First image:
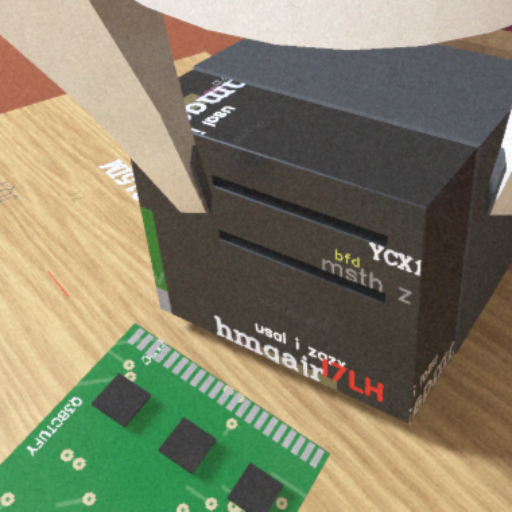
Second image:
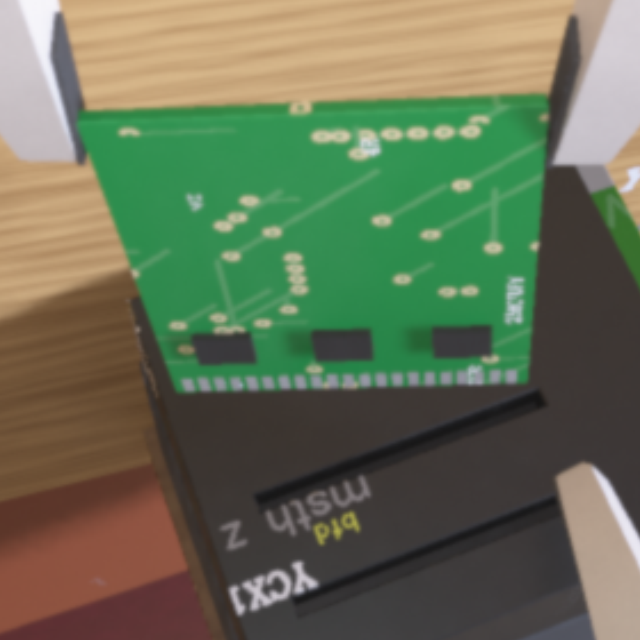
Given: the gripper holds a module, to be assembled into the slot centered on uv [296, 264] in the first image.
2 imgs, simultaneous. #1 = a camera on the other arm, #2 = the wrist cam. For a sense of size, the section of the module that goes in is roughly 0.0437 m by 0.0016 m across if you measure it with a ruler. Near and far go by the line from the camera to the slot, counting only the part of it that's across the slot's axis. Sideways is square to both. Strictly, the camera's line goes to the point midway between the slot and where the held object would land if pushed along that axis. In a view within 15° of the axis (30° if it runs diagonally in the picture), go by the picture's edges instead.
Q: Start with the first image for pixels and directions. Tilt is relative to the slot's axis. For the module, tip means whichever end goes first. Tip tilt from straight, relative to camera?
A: 2° toward the camera.

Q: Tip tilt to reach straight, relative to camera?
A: 2° away from the camera.

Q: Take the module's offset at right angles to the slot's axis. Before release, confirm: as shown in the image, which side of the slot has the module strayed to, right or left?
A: Right

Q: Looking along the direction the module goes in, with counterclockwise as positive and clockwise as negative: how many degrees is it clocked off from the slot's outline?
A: -21°

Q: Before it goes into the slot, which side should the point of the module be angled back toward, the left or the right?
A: It should be angled back toward the right.

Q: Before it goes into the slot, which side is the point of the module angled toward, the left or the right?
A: It's angled toward the left.

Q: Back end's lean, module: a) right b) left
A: a
